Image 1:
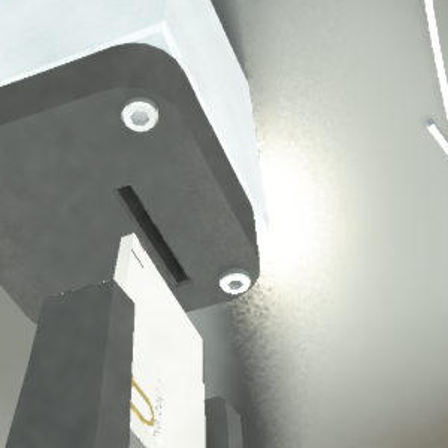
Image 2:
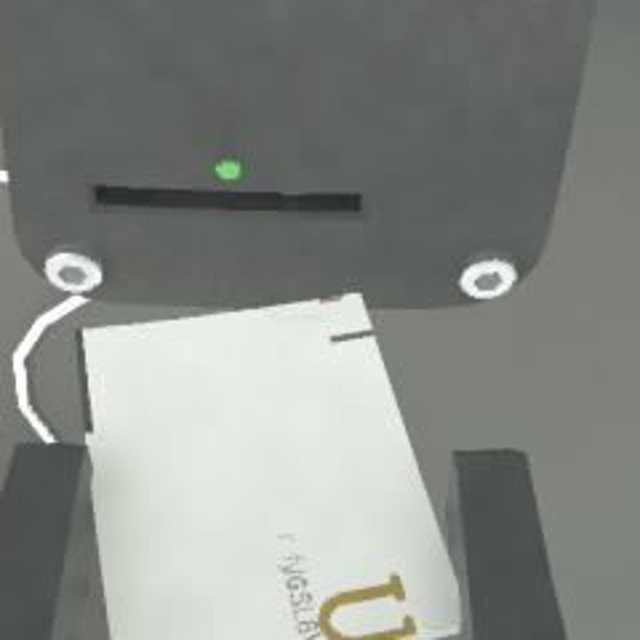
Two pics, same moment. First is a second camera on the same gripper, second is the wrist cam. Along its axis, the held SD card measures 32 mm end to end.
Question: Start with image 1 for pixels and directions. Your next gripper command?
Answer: Tilt the held SD card's tail end 11° away from the viewer, pivoting on its leading end. Turn it 3° clockwise, as seen from its tail end. Shift the held SD card 2.0 mm to the left. Then guide it straight in.
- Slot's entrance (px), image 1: (154, 239)
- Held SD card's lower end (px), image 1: (164, 292)
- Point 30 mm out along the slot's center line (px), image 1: (145, 382)
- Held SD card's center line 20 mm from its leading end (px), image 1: (158, 379)
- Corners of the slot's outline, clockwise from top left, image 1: (116, 191), (130, 187), (189, 281), (176, 285)
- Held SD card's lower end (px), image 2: (218, 319)
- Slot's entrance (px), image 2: (228, 205)
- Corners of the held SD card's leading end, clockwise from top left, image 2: (74, 328), (359, 290), (358, 305), (77, 343)
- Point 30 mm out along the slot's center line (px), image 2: (222, 473)
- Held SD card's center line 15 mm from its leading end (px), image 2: (250, 466)
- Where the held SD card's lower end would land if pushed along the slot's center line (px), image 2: (221, 219)
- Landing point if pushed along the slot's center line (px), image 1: (166, 238)
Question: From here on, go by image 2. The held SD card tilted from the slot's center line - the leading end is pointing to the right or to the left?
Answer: Left
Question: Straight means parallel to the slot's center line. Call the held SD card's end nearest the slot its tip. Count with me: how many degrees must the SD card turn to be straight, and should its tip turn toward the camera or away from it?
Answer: 4 degrees, away from the camera.
